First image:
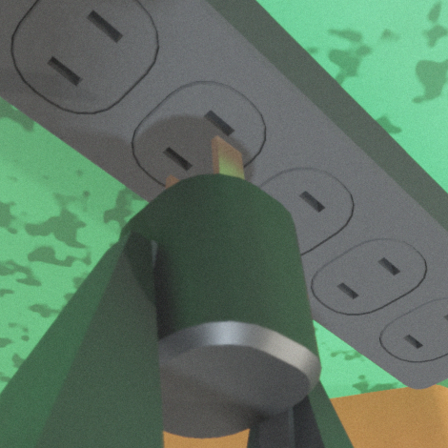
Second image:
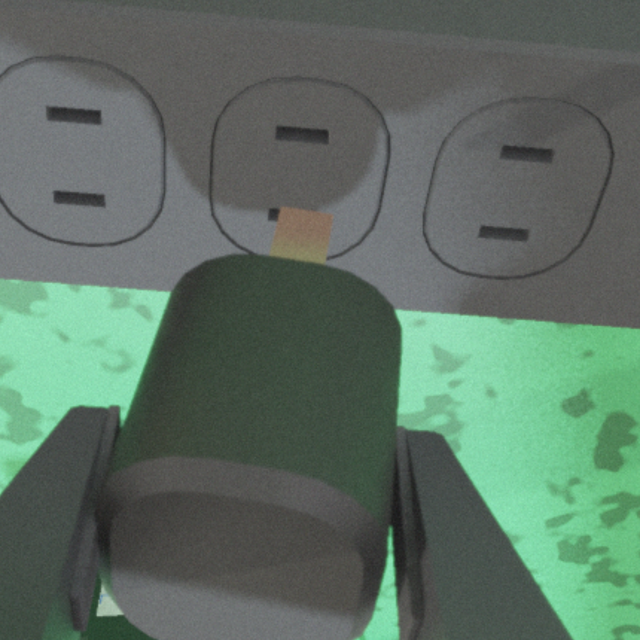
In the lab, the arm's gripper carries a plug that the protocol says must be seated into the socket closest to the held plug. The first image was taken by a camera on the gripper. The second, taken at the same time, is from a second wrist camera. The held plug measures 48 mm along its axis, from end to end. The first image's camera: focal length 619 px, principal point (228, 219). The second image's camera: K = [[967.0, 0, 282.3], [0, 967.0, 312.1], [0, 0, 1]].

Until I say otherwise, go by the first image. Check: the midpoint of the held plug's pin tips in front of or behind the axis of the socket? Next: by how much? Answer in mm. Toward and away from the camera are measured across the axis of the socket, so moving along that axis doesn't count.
3 mm in front

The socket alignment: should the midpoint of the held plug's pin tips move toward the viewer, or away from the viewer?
Away

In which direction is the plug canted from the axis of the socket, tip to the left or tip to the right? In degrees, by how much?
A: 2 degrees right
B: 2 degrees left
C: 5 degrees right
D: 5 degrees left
D

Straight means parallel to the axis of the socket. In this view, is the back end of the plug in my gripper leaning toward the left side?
No

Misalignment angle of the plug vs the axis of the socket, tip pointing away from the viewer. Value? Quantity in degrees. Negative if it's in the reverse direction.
-4

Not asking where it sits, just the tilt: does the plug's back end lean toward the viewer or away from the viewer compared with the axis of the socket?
Away

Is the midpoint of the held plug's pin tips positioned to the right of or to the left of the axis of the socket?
Right
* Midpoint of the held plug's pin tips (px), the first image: (202, 164)
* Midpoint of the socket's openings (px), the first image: (198, 141)
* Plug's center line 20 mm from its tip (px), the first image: (206, 243)
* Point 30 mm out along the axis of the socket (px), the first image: (187, 241)
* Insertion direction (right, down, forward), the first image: [0.02, -0.66, 0.75]
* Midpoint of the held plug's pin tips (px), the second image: (302, 255)
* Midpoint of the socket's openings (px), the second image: (298, 177)
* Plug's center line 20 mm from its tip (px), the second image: (278, 366)
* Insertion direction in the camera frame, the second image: [0.02, -0.66, 0.75]
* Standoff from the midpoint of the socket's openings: 12 mm
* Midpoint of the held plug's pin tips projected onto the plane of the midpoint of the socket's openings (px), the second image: (302, 199)
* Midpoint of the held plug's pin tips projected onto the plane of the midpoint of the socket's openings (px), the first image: (206, 129)
